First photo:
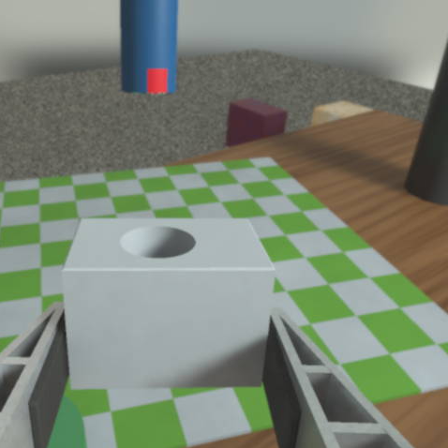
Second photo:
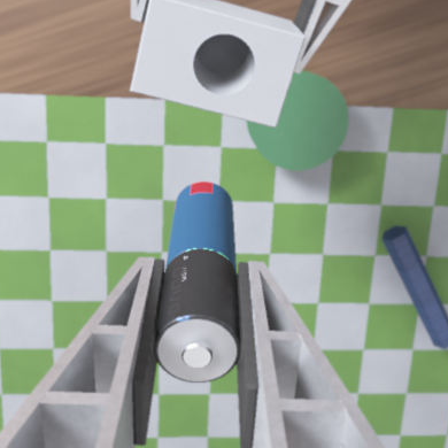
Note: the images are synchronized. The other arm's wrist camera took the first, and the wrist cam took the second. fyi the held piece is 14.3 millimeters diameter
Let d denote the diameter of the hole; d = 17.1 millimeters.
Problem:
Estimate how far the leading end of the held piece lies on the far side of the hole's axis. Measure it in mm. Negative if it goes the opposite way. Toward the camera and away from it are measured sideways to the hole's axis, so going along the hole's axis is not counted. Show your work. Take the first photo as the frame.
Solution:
The first photo: tip at (148, 91), hole at (157, 241)
The second photo: tip at (204, 206), hole at (224, 65)
Let g be the gap along the axis, d the offset away from the first photo's camera, and s the offset to the right in the first photo
s ≈ -2.5 mm
In the first photo it looks 39.0 mm out along the axis: 0.91 g + 0.42 d + 0.01 s = 39.0
In the second photo it looks 33.8 mm out along the axis: 0.22 g + 0.91 d - 0.36 s = 33.8
Solving: g = 29.5 mm, d = 29.0 mm
=> 29.0

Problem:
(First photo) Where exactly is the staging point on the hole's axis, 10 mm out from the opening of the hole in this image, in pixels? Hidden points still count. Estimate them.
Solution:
(158, 199)

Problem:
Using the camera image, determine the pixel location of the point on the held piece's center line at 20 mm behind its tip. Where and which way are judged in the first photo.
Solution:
(149, 8)

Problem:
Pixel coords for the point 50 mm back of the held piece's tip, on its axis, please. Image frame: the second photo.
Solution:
(197, 351)

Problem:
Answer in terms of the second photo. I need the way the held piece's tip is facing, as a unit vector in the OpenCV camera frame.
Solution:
[-0.01, -0.40, 0.92]

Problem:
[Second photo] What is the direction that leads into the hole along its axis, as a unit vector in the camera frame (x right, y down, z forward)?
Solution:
[-0.02, -0.38, 0.92]

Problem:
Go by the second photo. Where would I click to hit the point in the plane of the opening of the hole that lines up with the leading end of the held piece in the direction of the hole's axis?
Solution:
(205, 161)

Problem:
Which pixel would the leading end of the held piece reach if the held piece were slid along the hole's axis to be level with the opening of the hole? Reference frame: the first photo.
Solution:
(148, 197)

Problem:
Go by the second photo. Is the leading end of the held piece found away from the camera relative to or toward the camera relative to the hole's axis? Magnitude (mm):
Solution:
Away, 28.7 mm

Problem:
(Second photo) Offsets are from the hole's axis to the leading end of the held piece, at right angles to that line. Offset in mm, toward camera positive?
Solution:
-28.7 mm
